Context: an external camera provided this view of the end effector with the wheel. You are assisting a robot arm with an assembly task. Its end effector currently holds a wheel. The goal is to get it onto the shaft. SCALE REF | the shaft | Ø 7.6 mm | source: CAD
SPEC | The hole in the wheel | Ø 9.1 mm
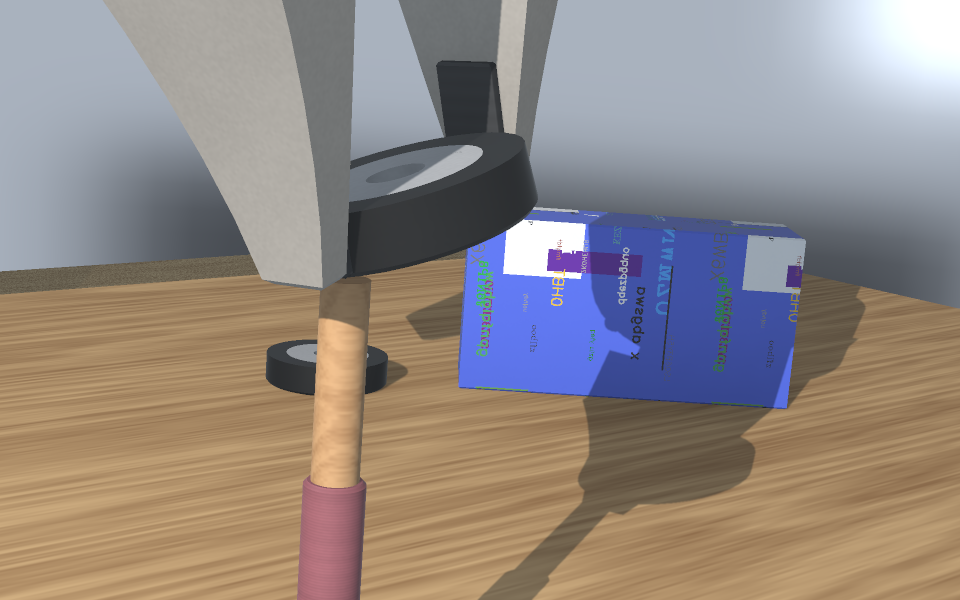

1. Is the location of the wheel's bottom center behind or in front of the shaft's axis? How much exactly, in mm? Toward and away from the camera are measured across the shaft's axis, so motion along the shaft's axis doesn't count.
Behind, 0.5 mm

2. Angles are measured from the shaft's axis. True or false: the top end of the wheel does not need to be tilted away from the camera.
False

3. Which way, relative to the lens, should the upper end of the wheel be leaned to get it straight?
Away from the lens

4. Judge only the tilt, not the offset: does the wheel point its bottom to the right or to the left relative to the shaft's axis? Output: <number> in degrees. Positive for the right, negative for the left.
18

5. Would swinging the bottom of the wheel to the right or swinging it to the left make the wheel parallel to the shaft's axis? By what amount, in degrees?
Left, 18 deg

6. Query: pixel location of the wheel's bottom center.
(411, 232)

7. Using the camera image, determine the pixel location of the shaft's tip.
(346, 279)

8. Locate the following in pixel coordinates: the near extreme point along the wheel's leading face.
(416, 266)

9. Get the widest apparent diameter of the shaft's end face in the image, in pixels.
50 px

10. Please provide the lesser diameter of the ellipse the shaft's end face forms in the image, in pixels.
10 px

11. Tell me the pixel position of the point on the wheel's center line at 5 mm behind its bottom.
(402, 200)

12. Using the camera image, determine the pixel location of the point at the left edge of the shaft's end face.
(320, 277)

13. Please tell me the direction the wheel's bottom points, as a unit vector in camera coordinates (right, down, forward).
[0.24, 0.93, 0.29]

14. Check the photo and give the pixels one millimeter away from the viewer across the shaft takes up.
1.3

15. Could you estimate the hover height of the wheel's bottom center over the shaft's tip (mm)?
7.6 mm

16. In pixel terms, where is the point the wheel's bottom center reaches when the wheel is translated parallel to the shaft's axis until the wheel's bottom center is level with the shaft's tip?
(408, 282)

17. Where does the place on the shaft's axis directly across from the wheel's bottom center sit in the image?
(348, 228)
